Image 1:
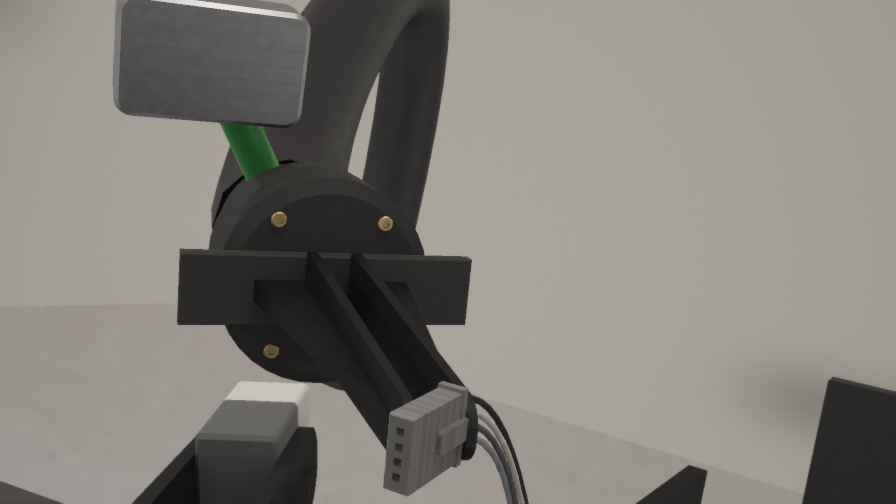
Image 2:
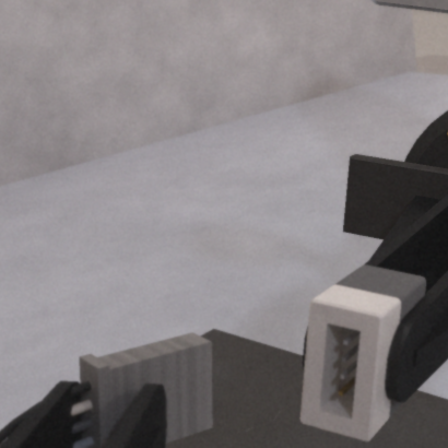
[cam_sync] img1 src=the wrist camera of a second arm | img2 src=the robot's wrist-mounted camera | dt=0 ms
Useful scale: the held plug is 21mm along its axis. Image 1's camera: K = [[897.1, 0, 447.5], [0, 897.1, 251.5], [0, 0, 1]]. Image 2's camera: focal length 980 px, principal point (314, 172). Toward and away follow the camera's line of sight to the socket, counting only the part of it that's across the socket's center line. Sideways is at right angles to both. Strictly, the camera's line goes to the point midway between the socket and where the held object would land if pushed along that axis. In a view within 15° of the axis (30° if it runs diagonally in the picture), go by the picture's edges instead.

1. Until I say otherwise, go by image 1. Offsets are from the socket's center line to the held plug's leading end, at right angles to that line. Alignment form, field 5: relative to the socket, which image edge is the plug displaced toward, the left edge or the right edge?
Right edge
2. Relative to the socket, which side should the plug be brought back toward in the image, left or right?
Left
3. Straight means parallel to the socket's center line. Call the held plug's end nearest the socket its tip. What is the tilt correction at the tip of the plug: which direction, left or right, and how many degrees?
Right, 25°
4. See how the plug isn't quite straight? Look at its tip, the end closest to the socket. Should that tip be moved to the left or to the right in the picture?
Right
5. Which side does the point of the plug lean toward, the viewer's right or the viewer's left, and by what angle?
The viewer's left, 25°
